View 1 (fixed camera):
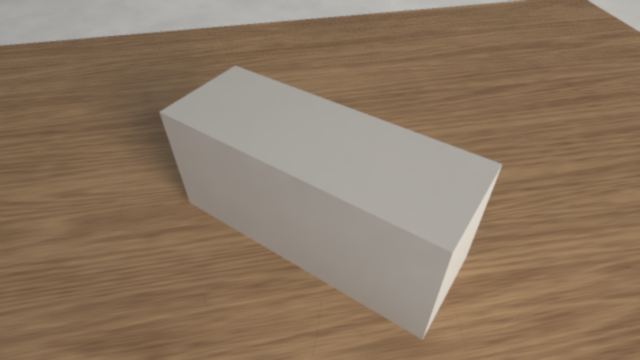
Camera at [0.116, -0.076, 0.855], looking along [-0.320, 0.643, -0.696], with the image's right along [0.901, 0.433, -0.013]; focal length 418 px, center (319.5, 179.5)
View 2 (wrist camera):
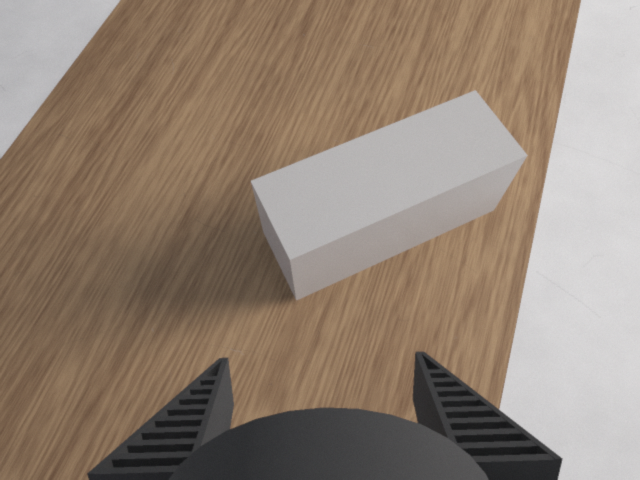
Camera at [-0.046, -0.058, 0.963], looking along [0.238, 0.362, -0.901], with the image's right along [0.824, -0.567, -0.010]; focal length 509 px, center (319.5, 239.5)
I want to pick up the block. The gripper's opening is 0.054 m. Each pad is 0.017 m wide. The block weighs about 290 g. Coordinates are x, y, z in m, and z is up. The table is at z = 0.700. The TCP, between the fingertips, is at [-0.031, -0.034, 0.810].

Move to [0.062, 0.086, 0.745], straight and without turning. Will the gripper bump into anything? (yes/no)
yes

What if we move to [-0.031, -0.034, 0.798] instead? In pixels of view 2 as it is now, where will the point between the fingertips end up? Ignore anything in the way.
[322, 385]

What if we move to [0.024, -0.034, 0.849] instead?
[501, 223]

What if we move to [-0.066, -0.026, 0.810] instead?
[205, 424]

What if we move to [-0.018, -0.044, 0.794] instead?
[374, 389]

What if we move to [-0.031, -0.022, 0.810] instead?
[299, 345]

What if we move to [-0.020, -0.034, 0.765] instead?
[346, 384]

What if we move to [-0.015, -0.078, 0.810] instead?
[461, 478]

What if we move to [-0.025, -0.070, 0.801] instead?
[410, 478]
